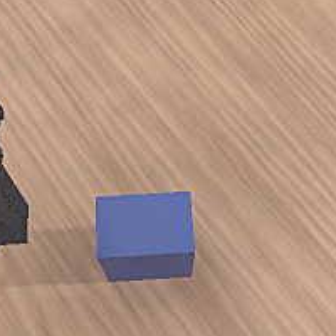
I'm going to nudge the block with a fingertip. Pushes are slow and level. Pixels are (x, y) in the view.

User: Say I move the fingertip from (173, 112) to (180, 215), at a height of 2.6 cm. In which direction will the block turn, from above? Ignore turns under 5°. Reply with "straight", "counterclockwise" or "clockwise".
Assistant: clockwise
